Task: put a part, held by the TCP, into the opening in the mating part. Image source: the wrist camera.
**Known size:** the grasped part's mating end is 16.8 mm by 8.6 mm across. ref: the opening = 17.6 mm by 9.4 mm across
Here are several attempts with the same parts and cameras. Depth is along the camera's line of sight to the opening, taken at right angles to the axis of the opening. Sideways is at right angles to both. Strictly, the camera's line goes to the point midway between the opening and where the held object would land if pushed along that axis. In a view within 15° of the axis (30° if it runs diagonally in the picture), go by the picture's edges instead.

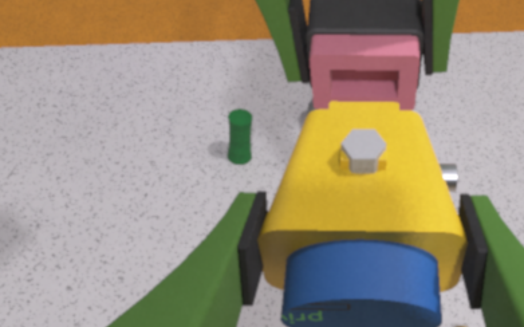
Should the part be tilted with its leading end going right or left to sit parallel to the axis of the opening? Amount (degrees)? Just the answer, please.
0 degrees

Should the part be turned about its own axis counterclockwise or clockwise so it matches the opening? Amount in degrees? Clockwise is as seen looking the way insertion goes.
0 degrees

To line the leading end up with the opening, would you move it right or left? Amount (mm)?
0.0 mm
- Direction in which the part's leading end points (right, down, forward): [0.02, -0.79, 0.61]
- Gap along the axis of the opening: 10.7 mm

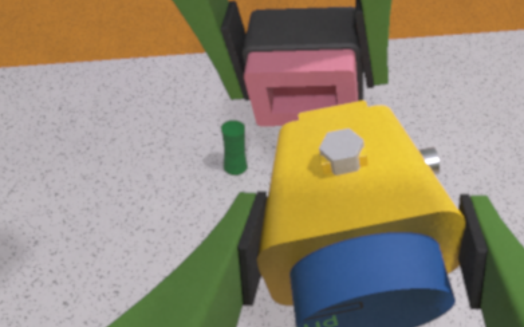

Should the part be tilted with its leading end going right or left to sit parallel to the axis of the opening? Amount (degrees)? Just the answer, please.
10 degrees right

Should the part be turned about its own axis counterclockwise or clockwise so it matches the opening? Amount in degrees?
3 degrees clockwise

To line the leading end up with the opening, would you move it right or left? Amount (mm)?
8.2 mm left
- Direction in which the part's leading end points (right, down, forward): [-0.17, -0.76, 0.63]
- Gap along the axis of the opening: 6.9 mm

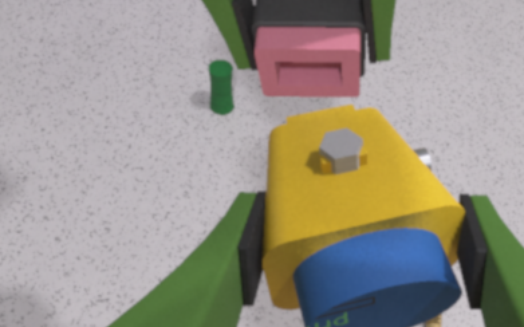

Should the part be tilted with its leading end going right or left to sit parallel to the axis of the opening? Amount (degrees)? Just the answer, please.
15 degrees right

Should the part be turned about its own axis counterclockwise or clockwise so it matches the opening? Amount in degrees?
0 degrees

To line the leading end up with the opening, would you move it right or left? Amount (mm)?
3.8 mm left
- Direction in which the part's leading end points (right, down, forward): [-0.26, -0.73, 0.64]
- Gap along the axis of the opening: 18.6 mm

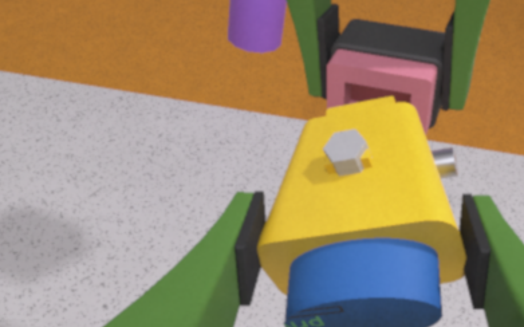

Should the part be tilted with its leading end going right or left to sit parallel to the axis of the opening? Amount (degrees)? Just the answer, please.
18 degrees right

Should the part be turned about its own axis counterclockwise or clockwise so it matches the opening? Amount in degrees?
16 degrees clockwise

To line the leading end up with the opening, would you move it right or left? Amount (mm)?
1.6 mm right
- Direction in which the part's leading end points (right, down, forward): [0.02, -0.79, 0.61]
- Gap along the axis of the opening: 8.7 mm

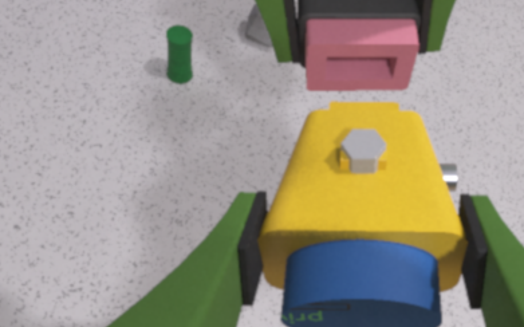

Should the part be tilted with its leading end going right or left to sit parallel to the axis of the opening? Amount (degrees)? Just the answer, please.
5 degrees left

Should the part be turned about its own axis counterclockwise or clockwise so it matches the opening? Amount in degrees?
5 degrees clockwise

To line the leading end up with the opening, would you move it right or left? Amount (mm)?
0.3 mm right
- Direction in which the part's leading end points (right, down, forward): [0.02, -0.79, 0.61]
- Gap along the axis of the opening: 12.3 mm

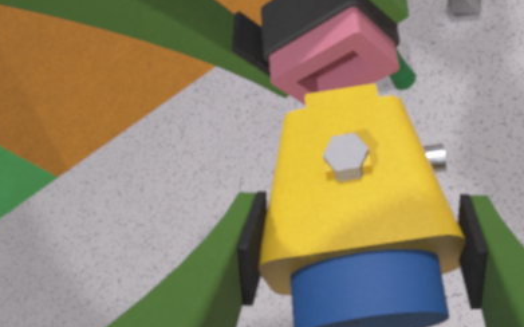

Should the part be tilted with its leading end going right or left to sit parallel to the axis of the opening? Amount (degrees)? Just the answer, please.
0 degrees

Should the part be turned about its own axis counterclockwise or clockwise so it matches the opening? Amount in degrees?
29 degrees counterclockwise

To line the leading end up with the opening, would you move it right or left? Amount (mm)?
1.0 mm left
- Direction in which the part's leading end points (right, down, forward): [-0.12, -0.89, 0.45]
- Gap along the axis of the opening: 8.8 mm

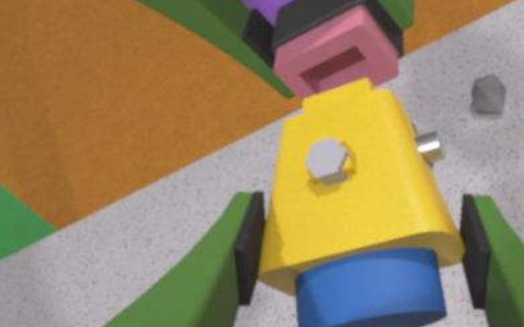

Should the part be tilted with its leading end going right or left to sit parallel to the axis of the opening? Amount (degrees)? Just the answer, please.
8 degrees right

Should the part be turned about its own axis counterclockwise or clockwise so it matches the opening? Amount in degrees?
10 degrees counterclockwise

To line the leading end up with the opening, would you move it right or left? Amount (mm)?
1.7 mm left
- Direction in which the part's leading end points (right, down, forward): [-0.12, -0.90, 0.43]
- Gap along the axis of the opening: 12.6 mm

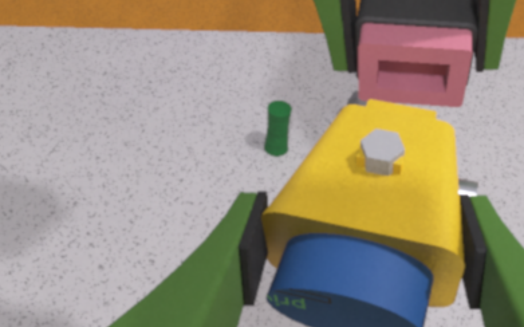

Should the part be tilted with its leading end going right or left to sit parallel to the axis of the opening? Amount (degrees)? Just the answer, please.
9 degrees left

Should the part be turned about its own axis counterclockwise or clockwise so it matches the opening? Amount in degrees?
0 degrees

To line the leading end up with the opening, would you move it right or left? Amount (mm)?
2.0 mm right
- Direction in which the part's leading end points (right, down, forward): [0.25, -0.77, 0.59]
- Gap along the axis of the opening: 9.8 mm
